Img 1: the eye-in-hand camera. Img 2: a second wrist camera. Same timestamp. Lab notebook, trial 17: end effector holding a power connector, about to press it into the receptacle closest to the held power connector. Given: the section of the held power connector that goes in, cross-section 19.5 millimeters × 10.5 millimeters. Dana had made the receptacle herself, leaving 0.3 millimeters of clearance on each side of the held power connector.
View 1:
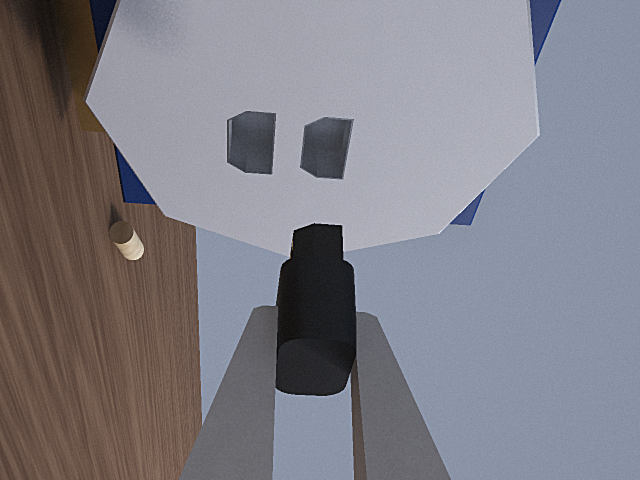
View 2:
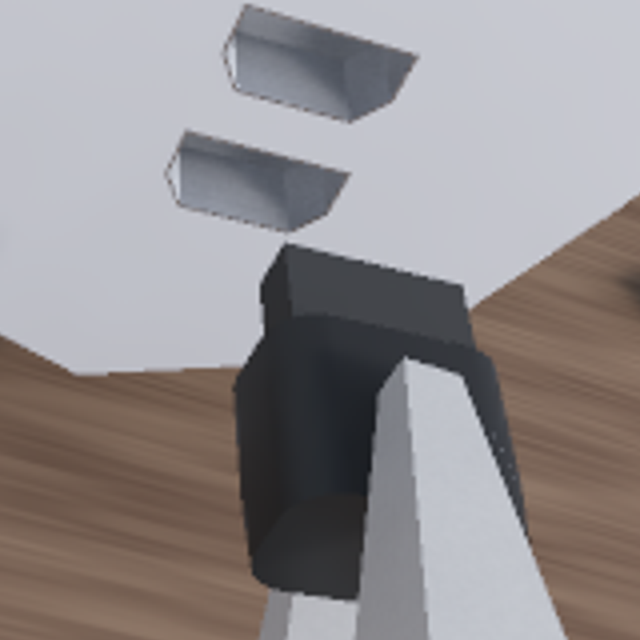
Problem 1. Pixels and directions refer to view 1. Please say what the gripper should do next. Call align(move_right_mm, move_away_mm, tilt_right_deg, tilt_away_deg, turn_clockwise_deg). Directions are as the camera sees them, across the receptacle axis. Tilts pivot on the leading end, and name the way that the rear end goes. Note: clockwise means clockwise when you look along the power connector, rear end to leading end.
align(2.9, -2.8, 0, -1, -1)

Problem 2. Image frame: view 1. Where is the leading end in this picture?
[313, 249]

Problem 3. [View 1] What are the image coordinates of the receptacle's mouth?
[325, 149]

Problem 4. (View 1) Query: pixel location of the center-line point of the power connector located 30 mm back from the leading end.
[313, 365]

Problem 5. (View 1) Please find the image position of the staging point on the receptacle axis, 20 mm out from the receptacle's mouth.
[325, 205]

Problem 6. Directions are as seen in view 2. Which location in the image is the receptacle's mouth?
[313, 69]

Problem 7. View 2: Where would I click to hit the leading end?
[353, 296]

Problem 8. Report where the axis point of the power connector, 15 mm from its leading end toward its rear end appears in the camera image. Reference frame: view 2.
[370, 414]

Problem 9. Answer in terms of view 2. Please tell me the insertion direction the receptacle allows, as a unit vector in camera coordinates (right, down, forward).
[-0.10, -0.72, 0.68]

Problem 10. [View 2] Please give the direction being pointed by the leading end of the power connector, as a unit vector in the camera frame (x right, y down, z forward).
[-0.12, -0.72, 0.68]

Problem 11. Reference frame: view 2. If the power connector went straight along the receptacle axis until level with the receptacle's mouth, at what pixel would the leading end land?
[329, 93]

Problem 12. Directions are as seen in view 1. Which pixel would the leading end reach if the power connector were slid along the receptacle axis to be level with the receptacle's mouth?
[314, 157]

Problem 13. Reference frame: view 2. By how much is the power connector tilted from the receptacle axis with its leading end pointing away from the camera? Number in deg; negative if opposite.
0
